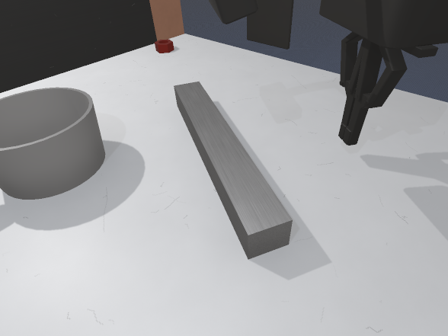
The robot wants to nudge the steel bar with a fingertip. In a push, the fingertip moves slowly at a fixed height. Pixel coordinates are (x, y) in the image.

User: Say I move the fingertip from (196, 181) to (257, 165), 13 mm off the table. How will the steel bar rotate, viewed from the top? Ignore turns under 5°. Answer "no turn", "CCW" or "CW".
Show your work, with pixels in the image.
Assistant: In the image, it goes mostly right.
The center of mass is at (216, 144).
The push's line passes below the center of mass.
Pushing right, below the center of mass, turns it counterclockwise.
Answer: CCW
